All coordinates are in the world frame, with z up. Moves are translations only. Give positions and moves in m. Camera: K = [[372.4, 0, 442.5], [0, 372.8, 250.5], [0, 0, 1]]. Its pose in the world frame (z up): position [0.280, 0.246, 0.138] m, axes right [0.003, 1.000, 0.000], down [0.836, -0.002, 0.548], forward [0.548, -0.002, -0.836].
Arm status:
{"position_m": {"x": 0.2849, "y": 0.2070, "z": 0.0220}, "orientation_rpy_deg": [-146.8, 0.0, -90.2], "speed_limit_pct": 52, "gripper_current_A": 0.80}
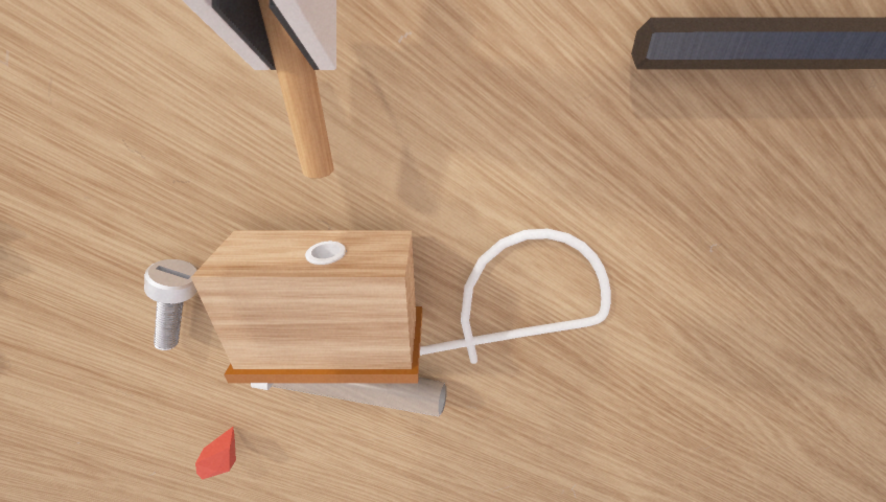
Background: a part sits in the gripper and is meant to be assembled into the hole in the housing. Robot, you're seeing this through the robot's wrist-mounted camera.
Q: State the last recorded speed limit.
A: 52%
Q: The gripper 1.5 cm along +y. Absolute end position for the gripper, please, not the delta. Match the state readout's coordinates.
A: {"x": 0.2849, "y": 0.2220, "z": 0.0220}
